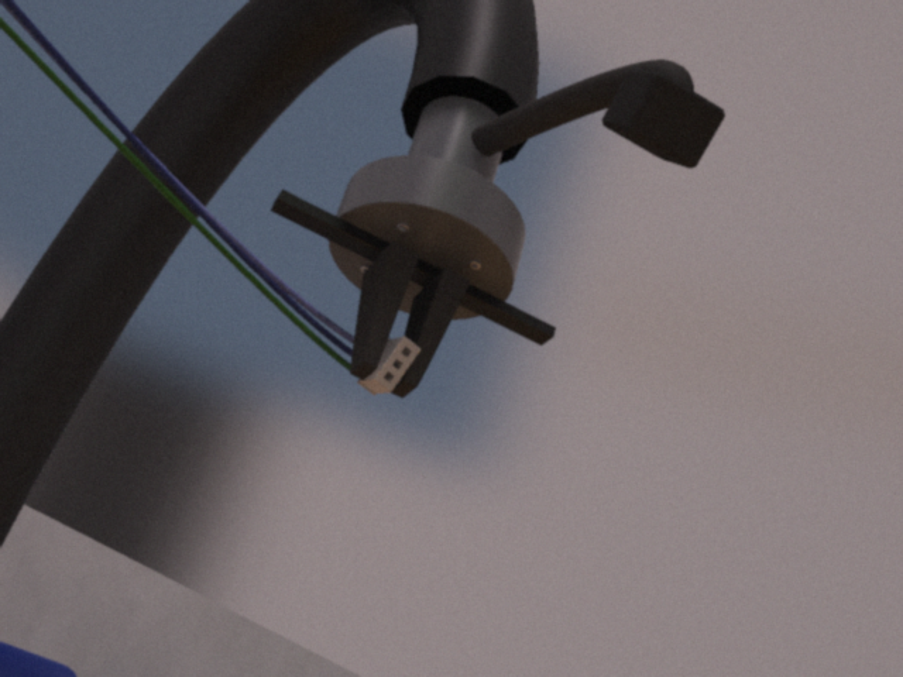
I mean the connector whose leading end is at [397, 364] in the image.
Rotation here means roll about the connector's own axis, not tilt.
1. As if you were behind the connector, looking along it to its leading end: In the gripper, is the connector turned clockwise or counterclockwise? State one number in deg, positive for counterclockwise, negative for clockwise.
12

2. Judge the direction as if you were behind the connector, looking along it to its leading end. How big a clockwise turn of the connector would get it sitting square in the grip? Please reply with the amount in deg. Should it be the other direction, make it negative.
12

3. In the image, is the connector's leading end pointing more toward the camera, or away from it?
Toward
